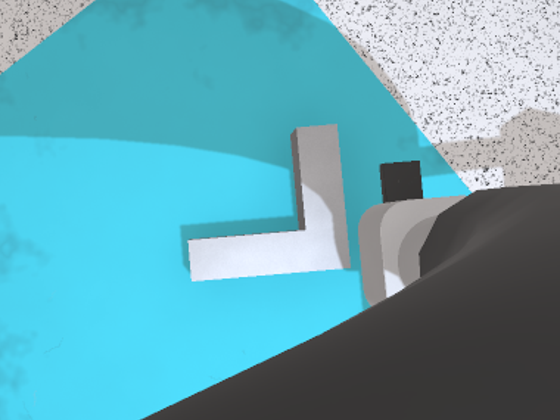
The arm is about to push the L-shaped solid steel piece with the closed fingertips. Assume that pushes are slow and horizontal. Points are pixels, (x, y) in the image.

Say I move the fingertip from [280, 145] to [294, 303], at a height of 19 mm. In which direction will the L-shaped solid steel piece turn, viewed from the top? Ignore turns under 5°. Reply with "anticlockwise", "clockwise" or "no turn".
no turn
